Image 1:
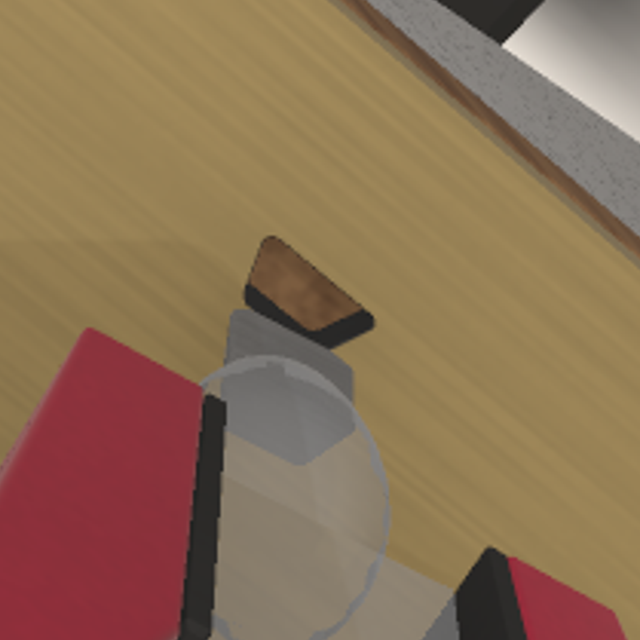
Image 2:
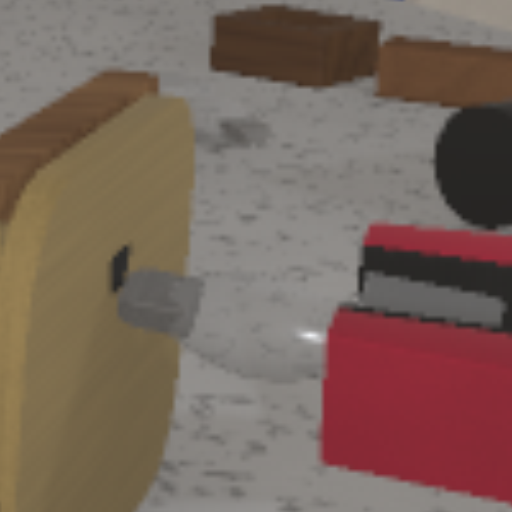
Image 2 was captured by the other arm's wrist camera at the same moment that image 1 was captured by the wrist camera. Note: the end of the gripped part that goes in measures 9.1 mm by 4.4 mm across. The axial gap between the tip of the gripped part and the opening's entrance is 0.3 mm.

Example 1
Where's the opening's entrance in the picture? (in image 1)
(301, 303)
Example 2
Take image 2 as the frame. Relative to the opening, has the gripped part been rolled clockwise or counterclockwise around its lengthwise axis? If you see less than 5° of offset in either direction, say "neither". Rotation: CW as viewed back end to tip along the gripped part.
Counterclockwise
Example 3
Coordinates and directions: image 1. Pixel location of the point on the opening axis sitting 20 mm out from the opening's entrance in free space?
(305, 443)
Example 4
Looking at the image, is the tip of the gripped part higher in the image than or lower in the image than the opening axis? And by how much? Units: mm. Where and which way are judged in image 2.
Lower, 3 mm
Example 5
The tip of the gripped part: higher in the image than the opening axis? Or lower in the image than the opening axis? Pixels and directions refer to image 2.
Lower
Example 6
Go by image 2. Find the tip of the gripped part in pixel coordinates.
(122, 296)
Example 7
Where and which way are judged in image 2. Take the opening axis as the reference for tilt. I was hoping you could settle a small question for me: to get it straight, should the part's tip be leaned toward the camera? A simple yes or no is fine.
No
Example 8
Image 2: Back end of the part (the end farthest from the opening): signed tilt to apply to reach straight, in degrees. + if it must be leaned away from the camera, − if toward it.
-3°
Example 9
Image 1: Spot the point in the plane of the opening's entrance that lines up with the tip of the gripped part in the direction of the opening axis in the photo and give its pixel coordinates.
(279, 348)
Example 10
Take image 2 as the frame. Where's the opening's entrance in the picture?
(119, 270)
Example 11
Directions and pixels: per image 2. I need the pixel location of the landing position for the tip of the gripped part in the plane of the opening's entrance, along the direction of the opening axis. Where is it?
(119, 295)
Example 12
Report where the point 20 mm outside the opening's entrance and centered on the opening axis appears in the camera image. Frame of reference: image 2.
(286, 294)
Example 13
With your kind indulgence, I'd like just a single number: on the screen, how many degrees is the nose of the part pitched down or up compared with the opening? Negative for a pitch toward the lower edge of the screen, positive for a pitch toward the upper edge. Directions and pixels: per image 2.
+4°
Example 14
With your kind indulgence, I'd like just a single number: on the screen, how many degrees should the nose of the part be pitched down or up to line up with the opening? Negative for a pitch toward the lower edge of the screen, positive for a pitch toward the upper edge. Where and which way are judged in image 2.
-4°
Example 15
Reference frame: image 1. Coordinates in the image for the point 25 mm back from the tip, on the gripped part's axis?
(268, 582)
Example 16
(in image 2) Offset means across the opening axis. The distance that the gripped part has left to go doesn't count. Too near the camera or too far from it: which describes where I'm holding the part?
Too far from it.
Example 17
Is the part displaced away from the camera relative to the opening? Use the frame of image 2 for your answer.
Yes
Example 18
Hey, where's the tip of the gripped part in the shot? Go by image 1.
(279, 350)
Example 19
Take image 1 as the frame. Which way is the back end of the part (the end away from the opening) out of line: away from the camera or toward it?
Away from the camera
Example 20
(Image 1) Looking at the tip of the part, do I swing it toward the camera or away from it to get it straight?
Away
